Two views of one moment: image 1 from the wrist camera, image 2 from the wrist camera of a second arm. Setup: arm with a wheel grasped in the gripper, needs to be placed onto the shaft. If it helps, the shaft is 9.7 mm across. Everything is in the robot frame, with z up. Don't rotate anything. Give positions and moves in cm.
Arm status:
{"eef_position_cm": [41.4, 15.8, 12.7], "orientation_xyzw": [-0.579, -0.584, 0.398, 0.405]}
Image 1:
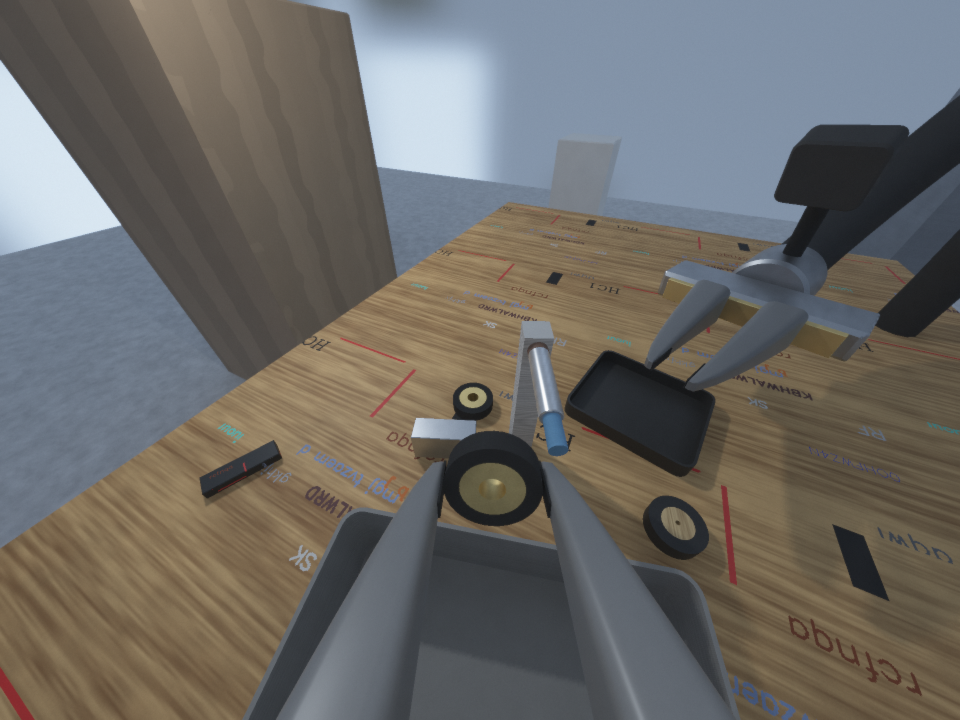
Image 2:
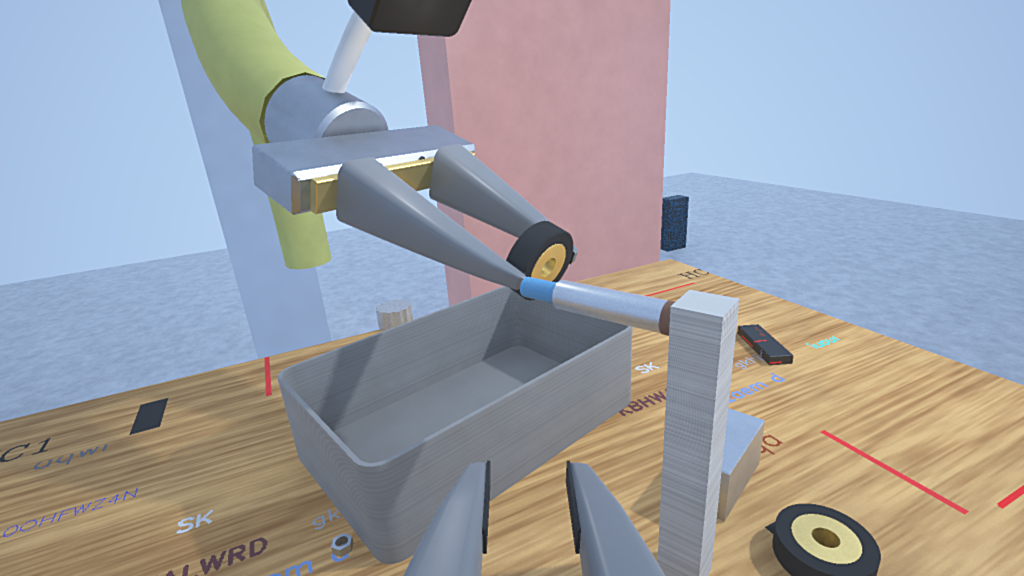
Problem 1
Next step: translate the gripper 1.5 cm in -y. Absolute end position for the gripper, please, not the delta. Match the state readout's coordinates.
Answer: [41.4, 14.3, 12.7]
